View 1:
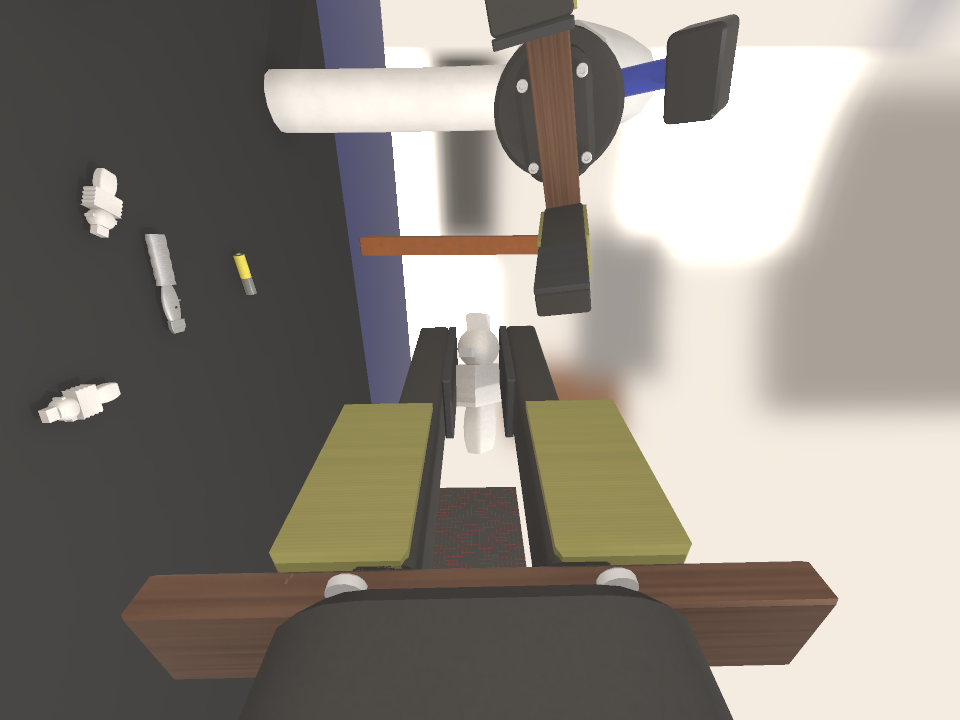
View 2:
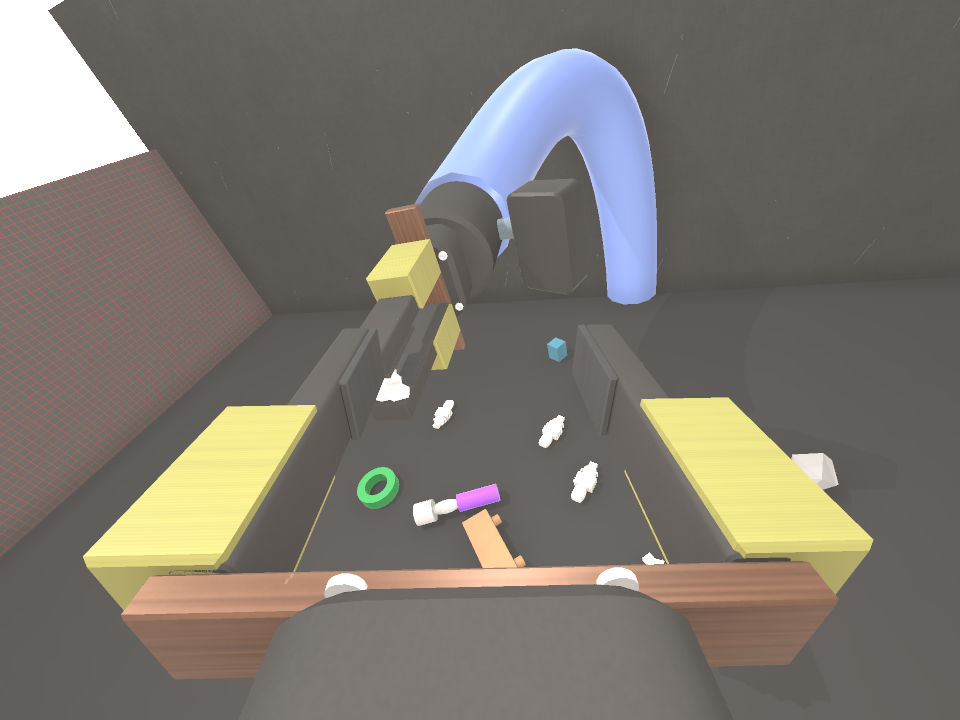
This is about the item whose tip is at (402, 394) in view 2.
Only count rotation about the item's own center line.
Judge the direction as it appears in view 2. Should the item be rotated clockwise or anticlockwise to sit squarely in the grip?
Anticlockwise
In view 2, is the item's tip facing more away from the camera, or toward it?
Toward
